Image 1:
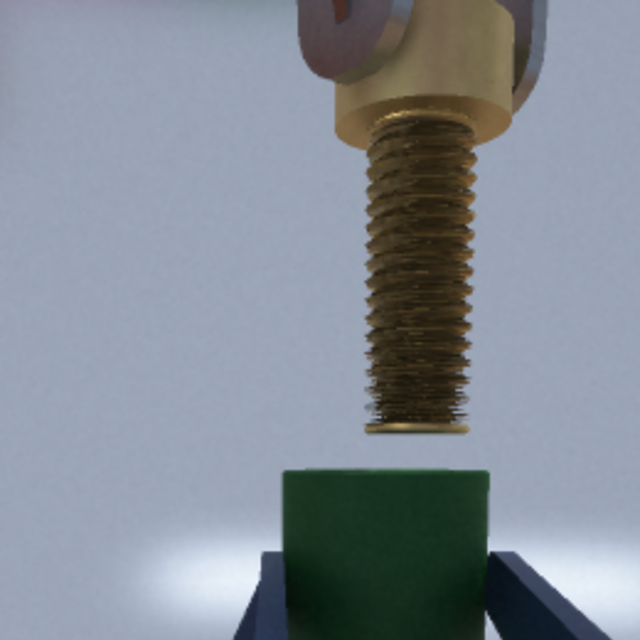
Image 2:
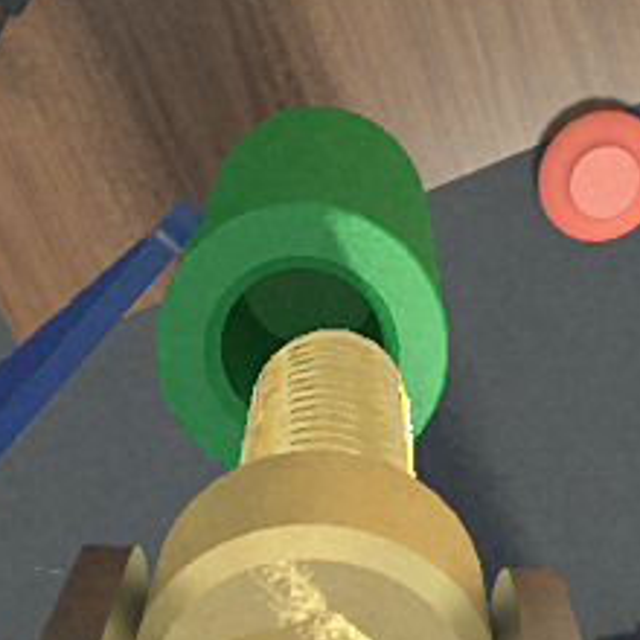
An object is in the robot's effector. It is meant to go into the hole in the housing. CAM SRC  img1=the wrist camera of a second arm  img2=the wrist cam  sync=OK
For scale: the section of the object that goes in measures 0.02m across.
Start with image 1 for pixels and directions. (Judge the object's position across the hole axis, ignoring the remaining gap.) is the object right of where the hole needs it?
yes
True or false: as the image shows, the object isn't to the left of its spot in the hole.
True
